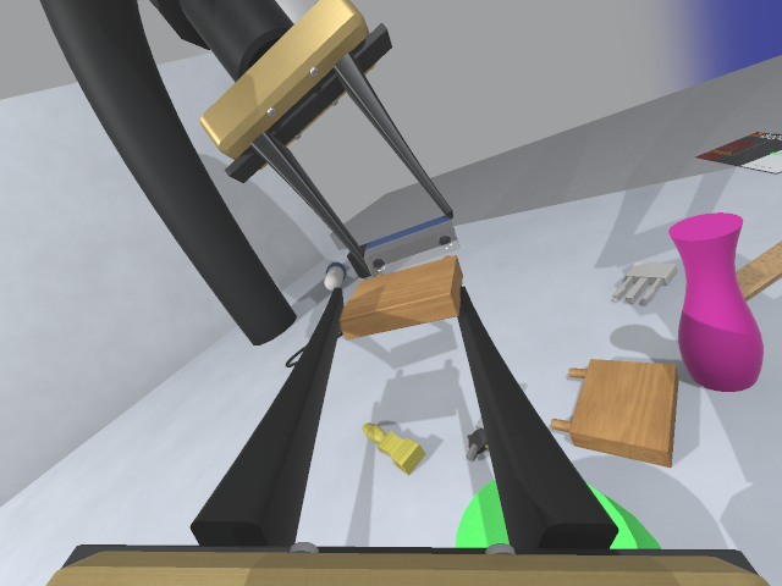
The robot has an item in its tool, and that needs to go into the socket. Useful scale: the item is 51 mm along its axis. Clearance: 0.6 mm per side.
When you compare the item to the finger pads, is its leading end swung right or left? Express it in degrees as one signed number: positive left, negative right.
-12
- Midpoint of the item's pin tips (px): (413, 269)
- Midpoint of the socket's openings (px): (411, 253)
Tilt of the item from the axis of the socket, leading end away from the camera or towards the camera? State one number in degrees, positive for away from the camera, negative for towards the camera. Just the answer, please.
2
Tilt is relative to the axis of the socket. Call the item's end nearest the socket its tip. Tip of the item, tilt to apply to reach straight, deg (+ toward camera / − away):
2°
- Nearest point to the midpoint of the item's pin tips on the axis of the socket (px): (411, 258)
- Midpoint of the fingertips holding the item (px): (399, 298)
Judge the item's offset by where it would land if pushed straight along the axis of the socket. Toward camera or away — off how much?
6.4 mm away from the camera.
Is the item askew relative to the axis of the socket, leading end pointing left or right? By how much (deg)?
11° right
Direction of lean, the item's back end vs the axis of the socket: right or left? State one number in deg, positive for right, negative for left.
-11
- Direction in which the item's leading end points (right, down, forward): [0.22, -0.47, 0.86]
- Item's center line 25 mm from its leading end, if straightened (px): (415, 291)
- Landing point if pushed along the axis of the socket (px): (413, 264)
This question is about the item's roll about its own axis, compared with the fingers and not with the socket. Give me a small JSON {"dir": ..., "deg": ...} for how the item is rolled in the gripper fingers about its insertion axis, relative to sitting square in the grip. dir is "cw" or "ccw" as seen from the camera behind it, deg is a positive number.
{"dir": "ccw", "deg": 21}
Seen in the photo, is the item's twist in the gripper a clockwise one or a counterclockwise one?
It's a counterclockwise twist.
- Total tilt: 12°
